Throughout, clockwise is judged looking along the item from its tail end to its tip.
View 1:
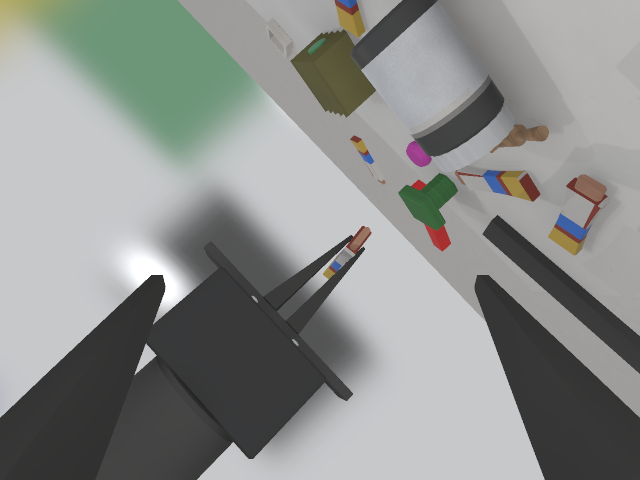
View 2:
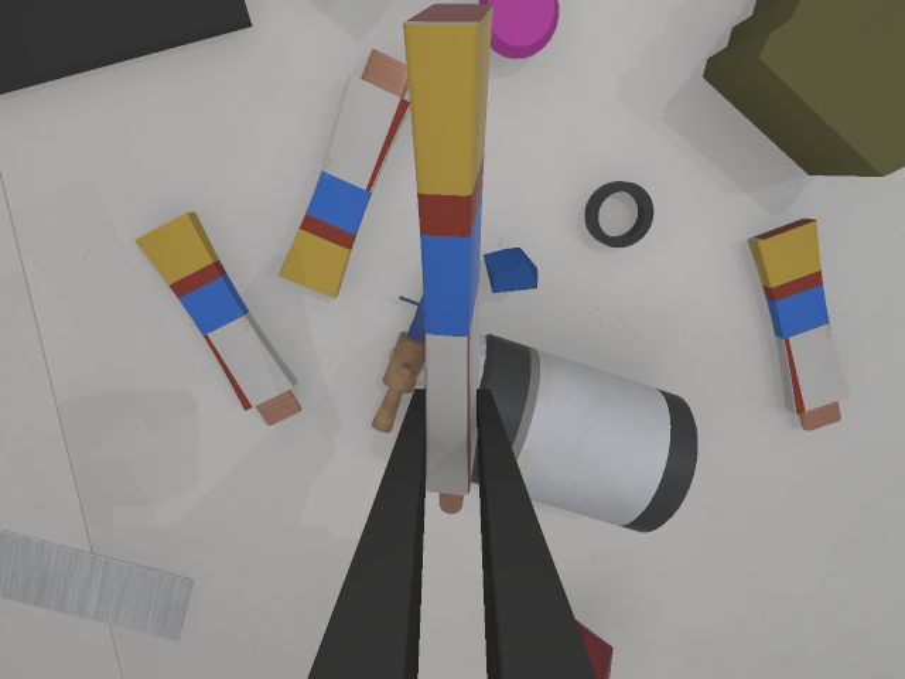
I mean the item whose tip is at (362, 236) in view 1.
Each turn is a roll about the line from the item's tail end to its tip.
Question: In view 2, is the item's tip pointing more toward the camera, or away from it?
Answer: away

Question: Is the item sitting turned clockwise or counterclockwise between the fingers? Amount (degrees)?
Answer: clockwise, 8°
